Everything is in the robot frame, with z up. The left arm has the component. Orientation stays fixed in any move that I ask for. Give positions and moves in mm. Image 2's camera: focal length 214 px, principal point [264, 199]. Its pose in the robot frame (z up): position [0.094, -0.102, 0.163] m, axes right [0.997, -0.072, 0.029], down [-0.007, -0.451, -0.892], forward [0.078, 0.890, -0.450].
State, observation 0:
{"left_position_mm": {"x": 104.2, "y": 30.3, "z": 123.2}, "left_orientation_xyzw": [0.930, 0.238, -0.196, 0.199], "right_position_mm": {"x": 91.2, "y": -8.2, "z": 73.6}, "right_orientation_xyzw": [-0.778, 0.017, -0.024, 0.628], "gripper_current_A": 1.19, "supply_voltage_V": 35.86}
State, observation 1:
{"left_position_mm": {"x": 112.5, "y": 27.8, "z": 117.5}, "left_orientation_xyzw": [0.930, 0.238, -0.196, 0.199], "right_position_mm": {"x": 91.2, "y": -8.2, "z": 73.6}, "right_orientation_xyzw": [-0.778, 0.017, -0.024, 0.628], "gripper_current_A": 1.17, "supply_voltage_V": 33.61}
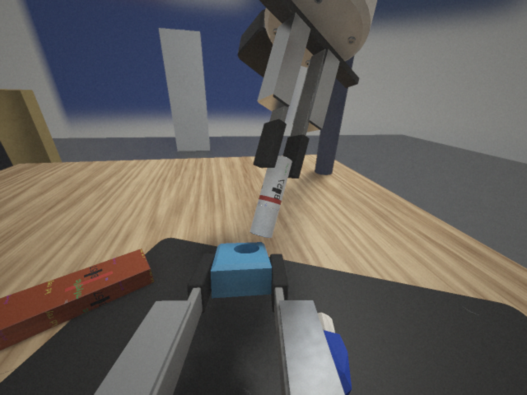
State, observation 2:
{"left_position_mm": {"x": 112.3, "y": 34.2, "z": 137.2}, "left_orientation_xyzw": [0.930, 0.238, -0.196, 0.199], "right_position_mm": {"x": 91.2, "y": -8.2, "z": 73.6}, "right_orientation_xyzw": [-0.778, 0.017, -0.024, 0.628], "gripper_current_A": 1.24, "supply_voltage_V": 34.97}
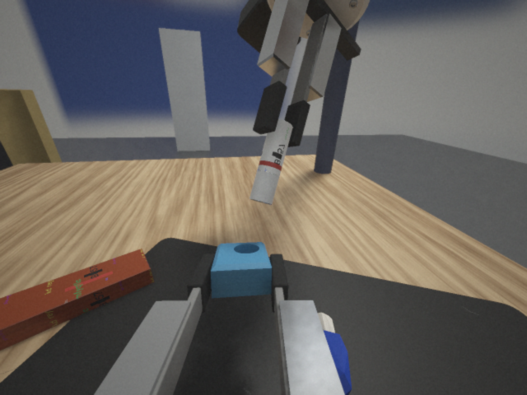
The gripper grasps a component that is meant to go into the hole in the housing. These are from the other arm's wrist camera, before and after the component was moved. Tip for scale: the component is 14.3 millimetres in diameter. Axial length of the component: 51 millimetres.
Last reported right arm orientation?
[-0.778, 0.017, -0.024, 0.628]
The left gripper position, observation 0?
{"x": 104.2, "y": 30.3, "z": 123.2}
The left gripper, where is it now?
{"x": 112.3, "y": 34.2, "z": 137.2}
